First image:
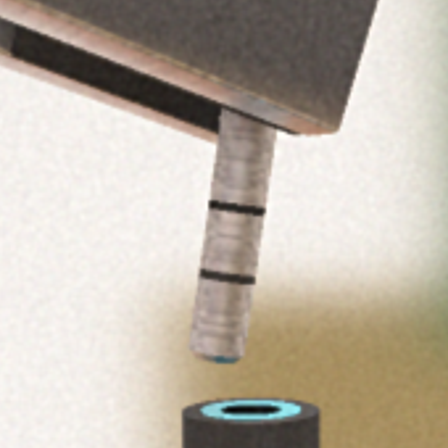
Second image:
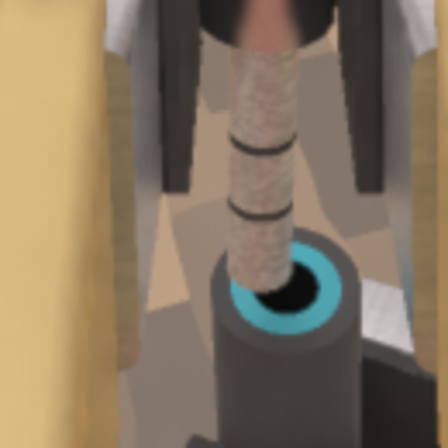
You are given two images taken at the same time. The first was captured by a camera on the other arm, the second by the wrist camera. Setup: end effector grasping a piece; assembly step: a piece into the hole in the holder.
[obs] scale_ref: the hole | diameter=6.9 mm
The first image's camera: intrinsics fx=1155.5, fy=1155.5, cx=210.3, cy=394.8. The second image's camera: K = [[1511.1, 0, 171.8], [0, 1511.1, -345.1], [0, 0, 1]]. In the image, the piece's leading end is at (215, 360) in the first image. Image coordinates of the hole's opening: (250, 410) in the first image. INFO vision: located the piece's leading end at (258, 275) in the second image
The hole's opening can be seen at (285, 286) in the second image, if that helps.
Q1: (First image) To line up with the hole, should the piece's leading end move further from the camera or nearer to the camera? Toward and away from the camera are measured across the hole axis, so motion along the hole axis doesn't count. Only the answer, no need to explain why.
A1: nearer
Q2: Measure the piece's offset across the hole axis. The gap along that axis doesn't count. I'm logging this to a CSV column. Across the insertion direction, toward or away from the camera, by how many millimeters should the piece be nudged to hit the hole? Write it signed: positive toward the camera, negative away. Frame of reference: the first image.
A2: 1
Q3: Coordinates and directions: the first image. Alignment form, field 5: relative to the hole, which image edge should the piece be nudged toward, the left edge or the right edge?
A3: Right edge
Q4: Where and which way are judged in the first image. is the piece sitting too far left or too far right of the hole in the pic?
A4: too far left
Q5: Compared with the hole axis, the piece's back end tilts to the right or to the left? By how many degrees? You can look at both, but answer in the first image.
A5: right, 9°
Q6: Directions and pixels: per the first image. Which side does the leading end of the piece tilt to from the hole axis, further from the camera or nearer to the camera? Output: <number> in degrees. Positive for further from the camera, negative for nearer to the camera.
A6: -1
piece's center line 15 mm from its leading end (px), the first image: (234, 226)
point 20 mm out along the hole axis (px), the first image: (248, 229)
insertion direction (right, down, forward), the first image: [0.02, 0.98, 0.18]
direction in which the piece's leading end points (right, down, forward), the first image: [-0.14, 0.98, 0.16]
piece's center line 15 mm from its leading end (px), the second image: (261, 148)
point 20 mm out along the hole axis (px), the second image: (283, 144)
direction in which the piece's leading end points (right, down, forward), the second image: [0.00, 0.94, 0.33]
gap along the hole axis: 5 mm
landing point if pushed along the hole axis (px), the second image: (259, 313)
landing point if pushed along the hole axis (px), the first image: (215, 408)
